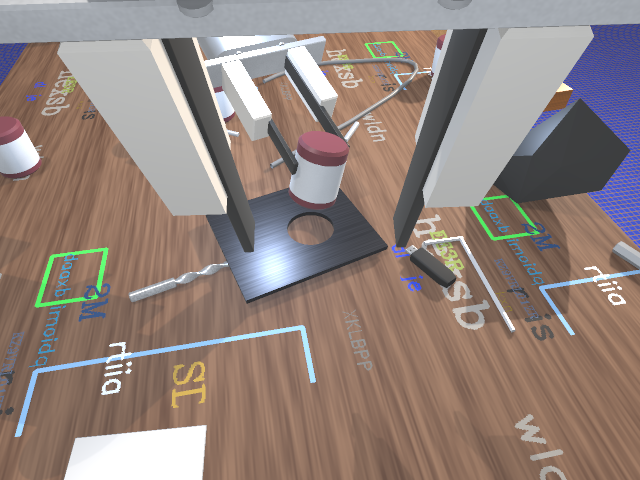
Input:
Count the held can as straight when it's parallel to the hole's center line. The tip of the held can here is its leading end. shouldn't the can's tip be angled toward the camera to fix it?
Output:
no
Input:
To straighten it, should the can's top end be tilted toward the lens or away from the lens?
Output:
Toward the lens, 8 degrees.
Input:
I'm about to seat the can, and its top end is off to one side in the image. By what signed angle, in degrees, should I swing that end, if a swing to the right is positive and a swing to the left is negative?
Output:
-12°
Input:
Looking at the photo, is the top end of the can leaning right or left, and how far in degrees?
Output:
Right, 12°
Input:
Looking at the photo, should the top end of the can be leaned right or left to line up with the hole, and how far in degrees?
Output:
Left, 12°
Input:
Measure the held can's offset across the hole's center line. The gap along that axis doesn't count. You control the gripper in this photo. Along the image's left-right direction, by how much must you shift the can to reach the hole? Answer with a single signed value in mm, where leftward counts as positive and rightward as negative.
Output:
+1 mm
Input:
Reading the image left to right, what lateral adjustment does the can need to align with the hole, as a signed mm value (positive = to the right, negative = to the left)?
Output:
-1 mm
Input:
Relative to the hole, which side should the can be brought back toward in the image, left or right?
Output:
Left
